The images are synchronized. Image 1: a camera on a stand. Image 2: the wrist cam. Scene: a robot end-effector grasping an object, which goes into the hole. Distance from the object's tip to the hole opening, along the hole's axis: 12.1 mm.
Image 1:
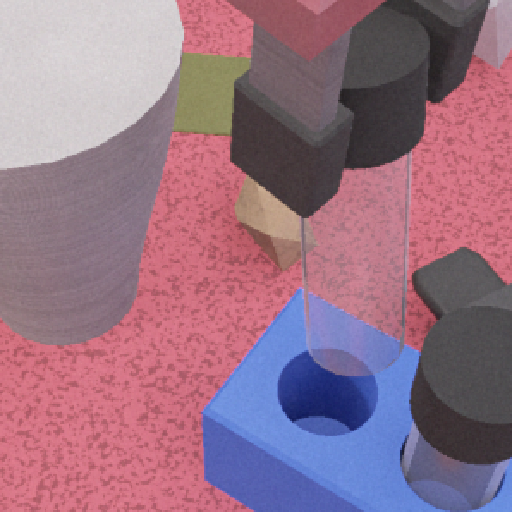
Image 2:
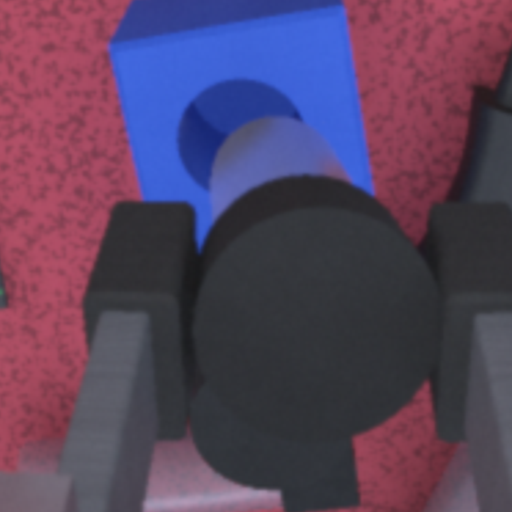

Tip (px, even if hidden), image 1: [355, 342]
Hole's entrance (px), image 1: [327, 390]
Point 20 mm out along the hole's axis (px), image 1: [336, 331]
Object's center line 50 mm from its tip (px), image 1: [353, 108]
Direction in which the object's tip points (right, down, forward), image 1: [0.08, 0.70, 0.71]
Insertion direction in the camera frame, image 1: [0.00, 0.57, 0.82]
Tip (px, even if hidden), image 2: [275, 179]
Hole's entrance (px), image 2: [241, 140]
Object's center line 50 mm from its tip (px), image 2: [307, 290]
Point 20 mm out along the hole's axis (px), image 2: [236, 195]
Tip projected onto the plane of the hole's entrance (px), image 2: [275, 147]
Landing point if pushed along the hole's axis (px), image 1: [349, 377]
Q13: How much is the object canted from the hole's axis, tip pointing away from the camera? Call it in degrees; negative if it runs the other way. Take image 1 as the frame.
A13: -9
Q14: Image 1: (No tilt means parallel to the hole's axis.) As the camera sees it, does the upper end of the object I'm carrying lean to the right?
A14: No
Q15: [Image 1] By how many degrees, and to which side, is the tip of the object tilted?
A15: 7° to the right
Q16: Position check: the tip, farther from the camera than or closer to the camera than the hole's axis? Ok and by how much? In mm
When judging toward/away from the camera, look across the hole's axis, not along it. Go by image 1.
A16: Farther, 3.5 mm
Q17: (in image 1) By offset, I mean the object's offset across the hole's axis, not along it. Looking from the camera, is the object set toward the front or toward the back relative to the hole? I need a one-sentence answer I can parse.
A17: It is set toward the back.
